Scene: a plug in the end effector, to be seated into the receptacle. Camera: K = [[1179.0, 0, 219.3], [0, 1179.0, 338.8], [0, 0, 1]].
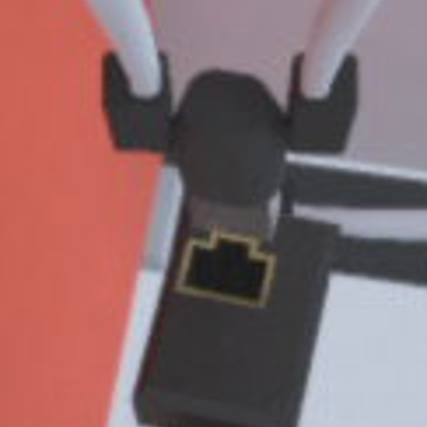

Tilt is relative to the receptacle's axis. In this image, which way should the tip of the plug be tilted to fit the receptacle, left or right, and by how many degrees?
Left, 3 degrees
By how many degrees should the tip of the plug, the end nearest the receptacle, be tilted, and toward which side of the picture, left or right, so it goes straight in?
3° to the left
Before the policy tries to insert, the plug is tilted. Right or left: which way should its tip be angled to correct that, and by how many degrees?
Left, 3 degrees
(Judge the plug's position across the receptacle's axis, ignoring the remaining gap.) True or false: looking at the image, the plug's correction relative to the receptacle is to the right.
False
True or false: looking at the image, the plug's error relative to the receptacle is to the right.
True
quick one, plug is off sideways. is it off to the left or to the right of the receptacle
to the right
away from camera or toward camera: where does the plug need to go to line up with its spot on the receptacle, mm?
toward camera, 4.0 mm
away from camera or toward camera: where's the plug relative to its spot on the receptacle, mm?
away from camera, 4.0 mm
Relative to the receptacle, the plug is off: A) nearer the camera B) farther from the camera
B
